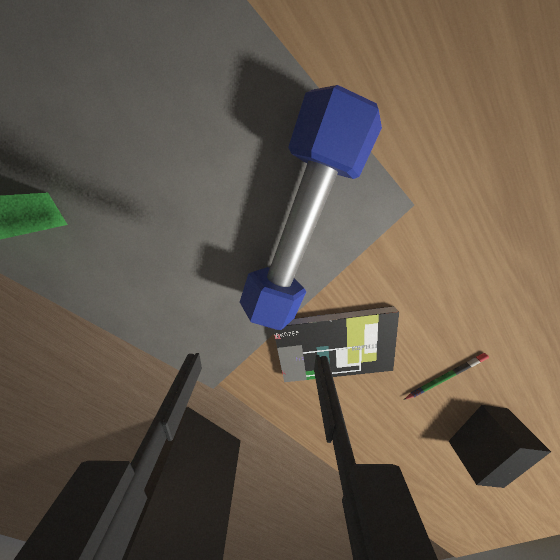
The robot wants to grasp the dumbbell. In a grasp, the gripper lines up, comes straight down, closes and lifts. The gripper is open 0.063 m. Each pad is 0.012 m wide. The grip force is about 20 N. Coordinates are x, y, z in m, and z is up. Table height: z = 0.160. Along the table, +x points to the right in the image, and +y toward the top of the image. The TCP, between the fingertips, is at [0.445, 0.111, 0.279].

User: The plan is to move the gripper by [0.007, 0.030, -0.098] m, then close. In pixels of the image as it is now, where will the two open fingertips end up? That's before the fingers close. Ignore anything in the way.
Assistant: [239, 252] and [308, 254]

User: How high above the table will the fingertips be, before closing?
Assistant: 0.021 m

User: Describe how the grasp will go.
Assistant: It swings in the fingers, since they grip too far from its center of mass.

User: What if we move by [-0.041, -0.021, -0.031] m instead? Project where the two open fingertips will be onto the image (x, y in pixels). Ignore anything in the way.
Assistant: [162, 349] and [249, 350]

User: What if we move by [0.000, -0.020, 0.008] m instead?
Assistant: [202, 397] and [314, 398]
